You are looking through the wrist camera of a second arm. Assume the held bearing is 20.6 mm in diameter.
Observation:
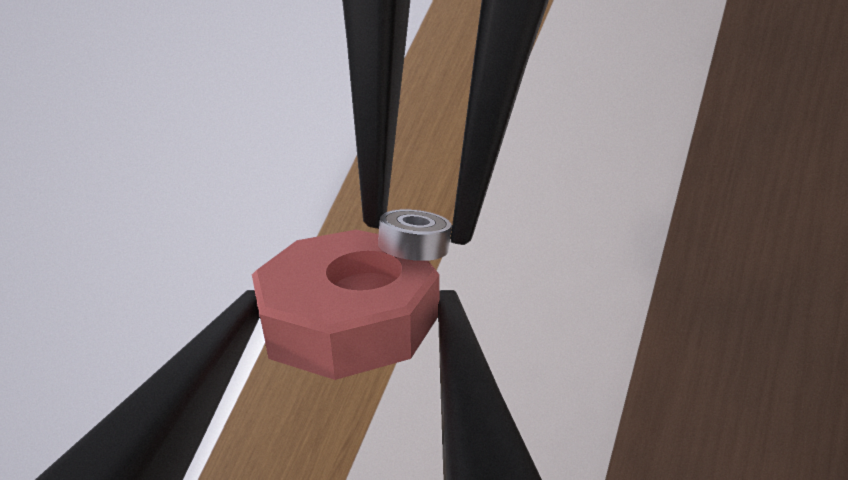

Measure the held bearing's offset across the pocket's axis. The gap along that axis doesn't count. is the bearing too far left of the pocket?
no

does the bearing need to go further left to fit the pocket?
yes

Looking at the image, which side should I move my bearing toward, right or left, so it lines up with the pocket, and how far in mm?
Left, 14.2 mm

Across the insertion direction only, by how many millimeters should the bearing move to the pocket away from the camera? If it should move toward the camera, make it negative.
-5.7 mm

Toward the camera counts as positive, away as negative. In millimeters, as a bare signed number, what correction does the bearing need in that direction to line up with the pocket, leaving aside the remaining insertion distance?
5.7

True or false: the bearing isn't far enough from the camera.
False

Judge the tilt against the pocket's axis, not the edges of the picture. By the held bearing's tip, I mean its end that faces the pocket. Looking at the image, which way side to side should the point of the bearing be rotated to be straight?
Right

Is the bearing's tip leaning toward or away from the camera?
It's leaning toward the camera.

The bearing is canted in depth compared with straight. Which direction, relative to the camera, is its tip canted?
Toward the camera
